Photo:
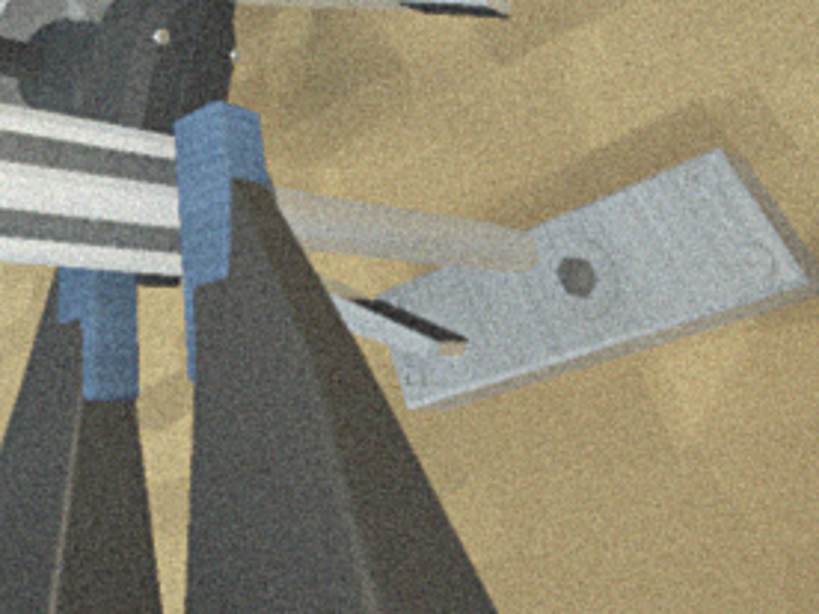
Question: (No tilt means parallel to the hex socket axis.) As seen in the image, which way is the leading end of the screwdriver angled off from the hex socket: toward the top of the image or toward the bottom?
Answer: top
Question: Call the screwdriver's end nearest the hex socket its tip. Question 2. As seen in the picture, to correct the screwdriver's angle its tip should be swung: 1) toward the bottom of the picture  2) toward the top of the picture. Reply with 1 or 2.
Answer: 1
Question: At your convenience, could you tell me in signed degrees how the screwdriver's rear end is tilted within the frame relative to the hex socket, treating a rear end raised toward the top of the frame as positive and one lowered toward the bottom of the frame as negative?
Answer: -3°
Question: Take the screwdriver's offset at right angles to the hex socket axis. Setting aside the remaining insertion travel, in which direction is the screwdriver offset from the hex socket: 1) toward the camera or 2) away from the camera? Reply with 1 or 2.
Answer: 1
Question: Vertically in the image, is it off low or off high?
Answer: High
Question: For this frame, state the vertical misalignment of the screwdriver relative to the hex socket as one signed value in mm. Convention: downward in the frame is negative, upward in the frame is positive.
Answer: +2.6 mm
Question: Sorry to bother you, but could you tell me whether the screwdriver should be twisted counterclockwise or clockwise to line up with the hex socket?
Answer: Counterclockwise
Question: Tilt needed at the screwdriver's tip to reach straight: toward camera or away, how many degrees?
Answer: Away, 3°
